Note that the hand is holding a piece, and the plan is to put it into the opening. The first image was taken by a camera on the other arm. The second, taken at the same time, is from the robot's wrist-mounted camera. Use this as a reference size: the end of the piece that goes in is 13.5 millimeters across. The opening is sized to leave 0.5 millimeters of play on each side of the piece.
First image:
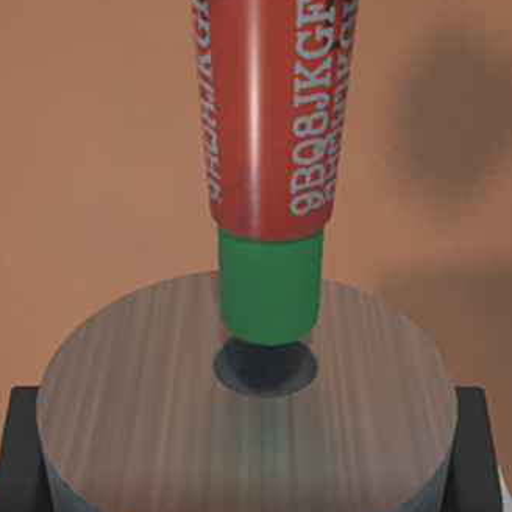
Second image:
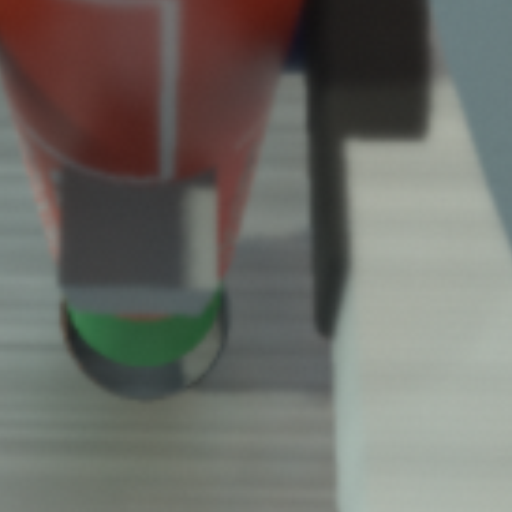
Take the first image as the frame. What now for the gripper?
It's lined up and straight, so slide it straight in.
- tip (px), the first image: (269, 315)
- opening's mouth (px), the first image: (265, 361)
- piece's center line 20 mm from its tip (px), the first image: (271, 184)
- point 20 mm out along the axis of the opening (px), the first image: (266, 241)
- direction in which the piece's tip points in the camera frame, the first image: [-0.01, 0.82, 0.58]
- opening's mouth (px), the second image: (144, 312)
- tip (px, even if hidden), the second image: (143, 288)
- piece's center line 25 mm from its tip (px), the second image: (141, 186)
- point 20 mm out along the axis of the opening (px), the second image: (144, 237)
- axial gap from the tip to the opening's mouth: 8 mm
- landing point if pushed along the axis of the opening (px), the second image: (143, 317)
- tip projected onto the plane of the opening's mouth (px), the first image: (268, 362)

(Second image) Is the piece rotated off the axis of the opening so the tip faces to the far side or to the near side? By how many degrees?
0°
